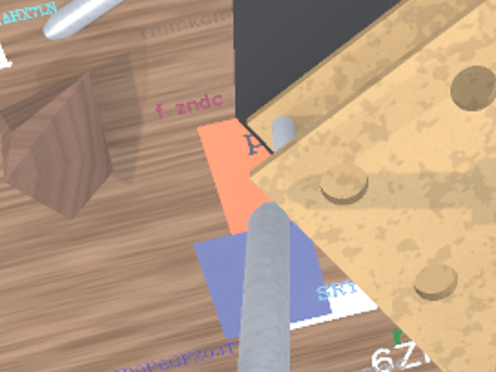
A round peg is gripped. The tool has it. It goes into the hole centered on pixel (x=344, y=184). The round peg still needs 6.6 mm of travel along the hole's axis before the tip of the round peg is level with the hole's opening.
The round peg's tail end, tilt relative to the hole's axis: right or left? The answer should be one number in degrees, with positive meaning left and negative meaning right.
4
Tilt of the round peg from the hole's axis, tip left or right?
right
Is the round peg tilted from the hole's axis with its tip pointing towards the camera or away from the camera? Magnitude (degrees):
towards, 1 degree
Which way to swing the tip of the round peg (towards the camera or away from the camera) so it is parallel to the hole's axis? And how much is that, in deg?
away, 1 degree
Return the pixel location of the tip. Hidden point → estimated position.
(269, 210)
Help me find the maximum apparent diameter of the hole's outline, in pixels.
48 px
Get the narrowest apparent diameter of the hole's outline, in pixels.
42 px
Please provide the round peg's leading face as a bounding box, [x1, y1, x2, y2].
[258, 201, 280, 219]
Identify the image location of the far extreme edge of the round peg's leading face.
(271, 219)
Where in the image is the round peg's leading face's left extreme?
(259, 211)
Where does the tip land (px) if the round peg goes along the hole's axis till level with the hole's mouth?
(268, 193)
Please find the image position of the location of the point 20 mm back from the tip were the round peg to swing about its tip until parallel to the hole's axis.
(274, 268)
